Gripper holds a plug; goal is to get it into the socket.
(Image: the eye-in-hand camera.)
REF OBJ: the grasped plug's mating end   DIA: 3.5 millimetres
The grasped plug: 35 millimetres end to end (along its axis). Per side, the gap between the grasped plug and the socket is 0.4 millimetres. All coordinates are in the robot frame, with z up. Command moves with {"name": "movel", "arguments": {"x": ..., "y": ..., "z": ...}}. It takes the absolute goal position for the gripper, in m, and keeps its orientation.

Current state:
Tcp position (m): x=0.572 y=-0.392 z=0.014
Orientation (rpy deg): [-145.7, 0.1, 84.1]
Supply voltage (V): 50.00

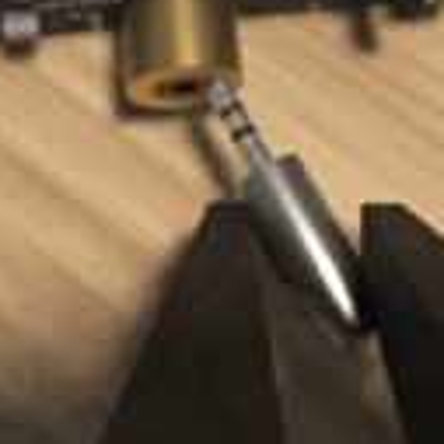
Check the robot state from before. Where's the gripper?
x=0.572 y=-0.392 z=0.014
